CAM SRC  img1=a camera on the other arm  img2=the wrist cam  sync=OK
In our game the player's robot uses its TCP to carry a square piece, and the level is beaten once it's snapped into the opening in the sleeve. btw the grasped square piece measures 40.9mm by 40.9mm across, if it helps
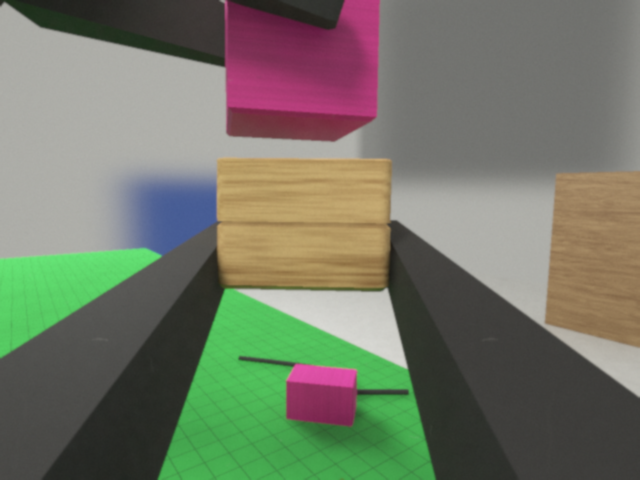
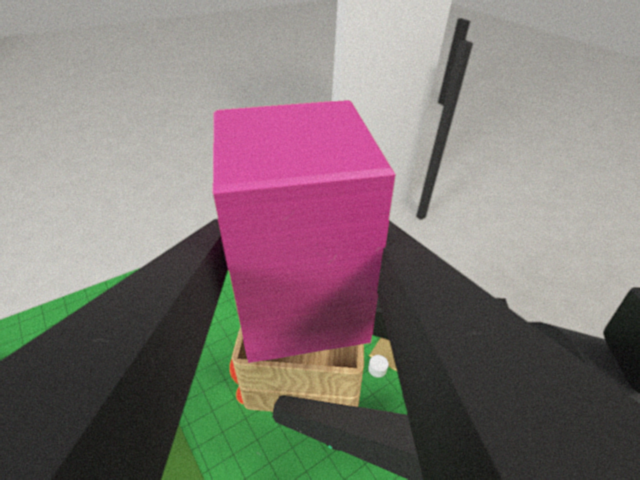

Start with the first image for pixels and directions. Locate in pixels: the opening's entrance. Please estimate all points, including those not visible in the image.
(308, 166)

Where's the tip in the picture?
(292, 129)

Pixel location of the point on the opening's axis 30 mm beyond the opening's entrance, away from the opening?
(309, 70)

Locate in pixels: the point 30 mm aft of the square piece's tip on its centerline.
(293, 31)

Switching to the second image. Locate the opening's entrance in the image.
(303, 315)

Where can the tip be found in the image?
(301, 306)

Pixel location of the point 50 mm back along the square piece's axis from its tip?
(296, 195)

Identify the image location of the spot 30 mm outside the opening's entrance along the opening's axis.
(301, 261)

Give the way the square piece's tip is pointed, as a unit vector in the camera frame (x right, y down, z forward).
[0.00, 0.75, 0.66]

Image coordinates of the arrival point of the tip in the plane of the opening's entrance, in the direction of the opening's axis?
(302, 326)

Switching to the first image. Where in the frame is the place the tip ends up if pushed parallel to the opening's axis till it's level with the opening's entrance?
(292, 166)

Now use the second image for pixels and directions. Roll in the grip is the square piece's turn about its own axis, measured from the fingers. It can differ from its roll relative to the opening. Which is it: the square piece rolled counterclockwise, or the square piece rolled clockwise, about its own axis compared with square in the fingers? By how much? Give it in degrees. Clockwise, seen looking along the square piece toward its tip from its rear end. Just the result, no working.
counterclockwise, 9 degrees

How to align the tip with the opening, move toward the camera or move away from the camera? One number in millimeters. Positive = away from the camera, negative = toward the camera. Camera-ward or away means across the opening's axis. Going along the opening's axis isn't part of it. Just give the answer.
5

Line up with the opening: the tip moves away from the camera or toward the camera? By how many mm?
away, 5 mm

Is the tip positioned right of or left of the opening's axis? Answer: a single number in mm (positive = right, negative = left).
-1

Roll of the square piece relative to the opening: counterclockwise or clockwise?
counterclockwise

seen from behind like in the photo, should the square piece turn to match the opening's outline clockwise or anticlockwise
clockwise
